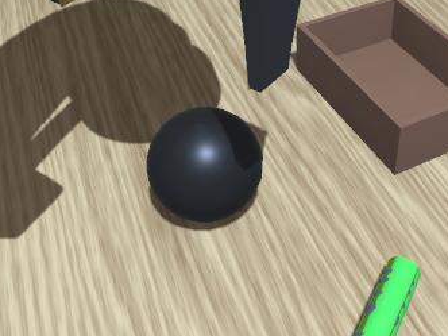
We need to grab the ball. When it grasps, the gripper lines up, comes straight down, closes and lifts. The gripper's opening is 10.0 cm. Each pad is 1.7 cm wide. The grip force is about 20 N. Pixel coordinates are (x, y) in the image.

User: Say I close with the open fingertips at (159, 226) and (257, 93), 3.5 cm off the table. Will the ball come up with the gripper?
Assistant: Yes
